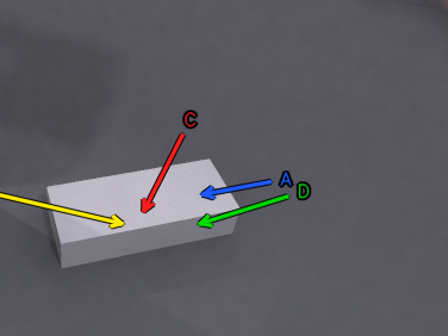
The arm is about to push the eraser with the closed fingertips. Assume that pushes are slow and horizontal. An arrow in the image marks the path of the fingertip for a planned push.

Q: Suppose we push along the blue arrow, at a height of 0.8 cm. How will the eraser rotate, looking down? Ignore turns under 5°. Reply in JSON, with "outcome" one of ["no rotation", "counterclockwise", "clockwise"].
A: {"outcome": "no rotation"}
